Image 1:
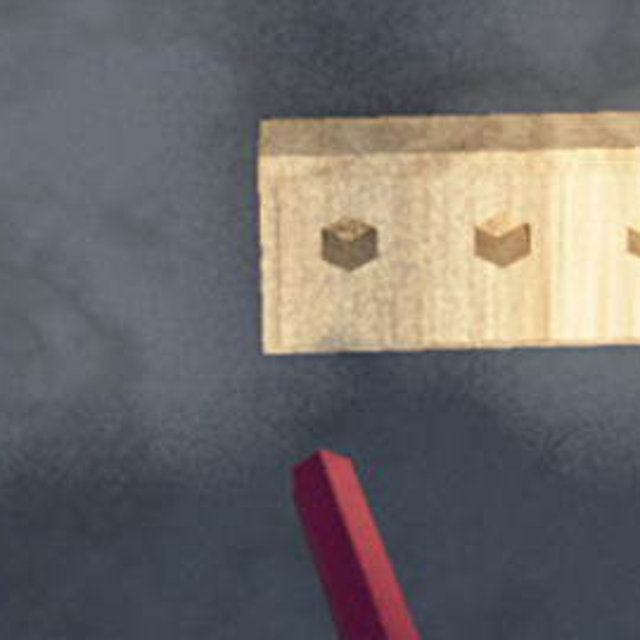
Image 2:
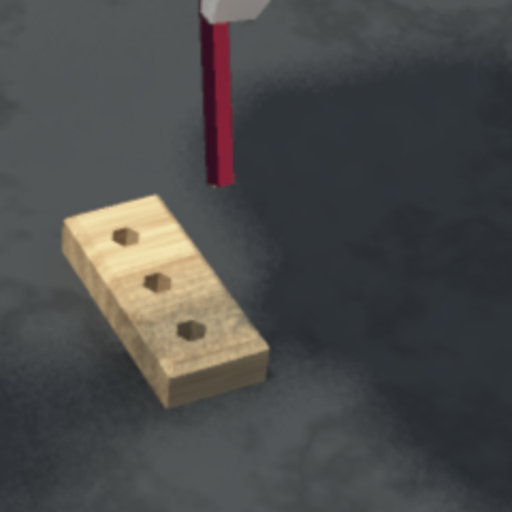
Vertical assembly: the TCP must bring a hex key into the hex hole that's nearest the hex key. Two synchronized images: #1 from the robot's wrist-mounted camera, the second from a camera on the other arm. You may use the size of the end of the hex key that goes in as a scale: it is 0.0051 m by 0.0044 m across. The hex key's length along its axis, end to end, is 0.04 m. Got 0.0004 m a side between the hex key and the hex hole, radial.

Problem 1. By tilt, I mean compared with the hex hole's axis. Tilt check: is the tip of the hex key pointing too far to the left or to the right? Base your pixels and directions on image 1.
left
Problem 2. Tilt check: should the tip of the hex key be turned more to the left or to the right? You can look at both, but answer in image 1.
right
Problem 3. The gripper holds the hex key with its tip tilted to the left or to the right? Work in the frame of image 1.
The tip is tilted to the left.
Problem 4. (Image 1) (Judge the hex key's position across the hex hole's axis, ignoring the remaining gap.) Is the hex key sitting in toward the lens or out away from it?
out
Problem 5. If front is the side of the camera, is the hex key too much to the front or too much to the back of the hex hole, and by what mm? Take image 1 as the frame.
Too much to the back, 0.7 mm.
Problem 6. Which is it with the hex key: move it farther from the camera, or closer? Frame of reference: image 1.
Move it closer to the camera, 0.7 mm.
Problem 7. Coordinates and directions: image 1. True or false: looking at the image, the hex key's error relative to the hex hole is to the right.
False
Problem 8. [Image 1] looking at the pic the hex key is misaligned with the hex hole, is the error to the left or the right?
to the left
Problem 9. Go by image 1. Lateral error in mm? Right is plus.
-2.8 mm
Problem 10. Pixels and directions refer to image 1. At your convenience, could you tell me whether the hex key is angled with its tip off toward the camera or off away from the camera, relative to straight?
Away
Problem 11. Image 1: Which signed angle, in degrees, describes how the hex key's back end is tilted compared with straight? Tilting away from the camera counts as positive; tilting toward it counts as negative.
-3°
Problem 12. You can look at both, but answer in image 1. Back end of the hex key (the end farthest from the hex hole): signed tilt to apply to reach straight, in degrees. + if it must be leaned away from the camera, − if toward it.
3°
